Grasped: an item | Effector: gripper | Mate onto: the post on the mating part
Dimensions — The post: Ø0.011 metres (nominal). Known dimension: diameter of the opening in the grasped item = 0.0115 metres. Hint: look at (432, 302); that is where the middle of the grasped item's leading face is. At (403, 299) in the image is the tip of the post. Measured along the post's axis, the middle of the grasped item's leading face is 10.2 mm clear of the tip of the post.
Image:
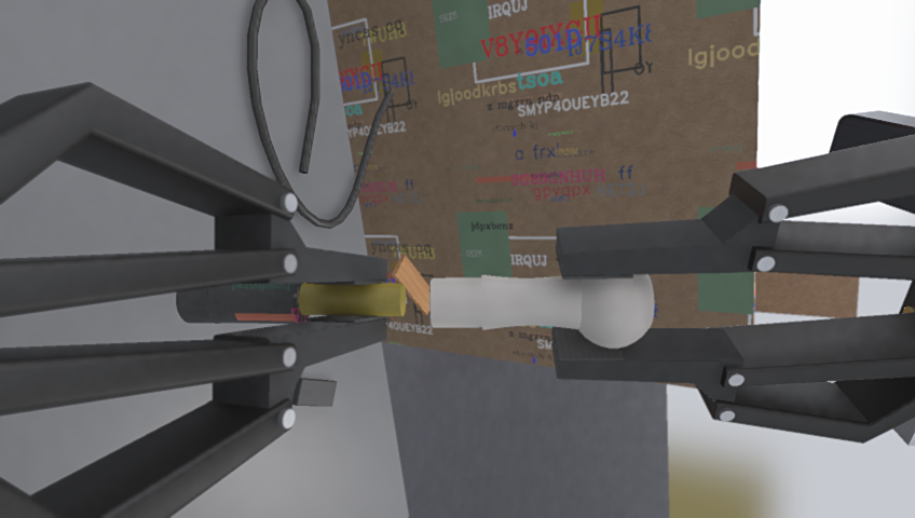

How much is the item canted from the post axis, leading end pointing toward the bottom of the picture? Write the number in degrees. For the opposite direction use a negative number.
+1
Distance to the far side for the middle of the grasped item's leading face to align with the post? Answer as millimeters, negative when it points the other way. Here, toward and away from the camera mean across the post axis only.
+2.3
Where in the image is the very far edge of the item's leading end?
(434, 302)
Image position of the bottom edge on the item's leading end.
(432, 327)
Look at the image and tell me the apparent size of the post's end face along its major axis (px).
32 px
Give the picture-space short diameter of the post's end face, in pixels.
6 px
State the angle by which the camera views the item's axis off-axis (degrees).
83°
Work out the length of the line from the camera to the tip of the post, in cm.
17.9 cm
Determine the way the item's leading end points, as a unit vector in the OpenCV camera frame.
[-1.00, 0.02, 0.07]
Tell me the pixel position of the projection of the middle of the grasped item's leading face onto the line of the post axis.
(433, 300)
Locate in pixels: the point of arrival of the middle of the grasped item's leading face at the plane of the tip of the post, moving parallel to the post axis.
(401, 302)
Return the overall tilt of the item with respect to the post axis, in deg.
1°
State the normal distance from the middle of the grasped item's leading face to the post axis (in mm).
2.5 mm
